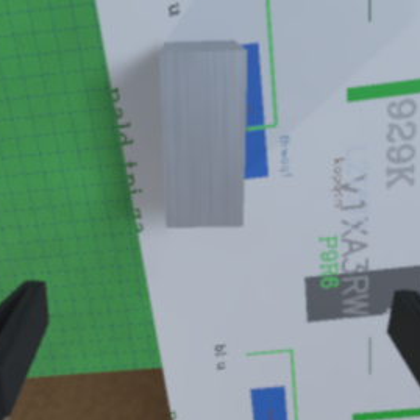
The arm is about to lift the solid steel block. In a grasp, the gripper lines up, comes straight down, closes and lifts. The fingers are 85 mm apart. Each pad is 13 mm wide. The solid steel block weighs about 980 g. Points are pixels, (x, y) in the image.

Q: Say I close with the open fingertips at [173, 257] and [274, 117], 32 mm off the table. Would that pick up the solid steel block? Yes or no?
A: No
